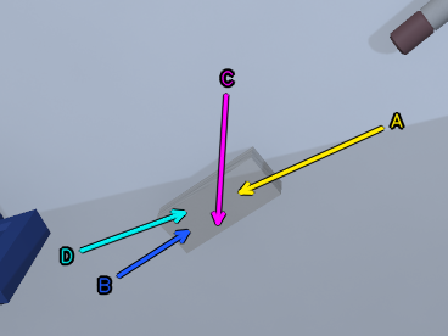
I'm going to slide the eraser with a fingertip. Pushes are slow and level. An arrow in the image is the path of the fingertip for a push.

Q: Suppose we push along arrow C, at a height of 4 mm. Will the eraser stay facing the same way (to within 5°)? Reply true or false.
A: false
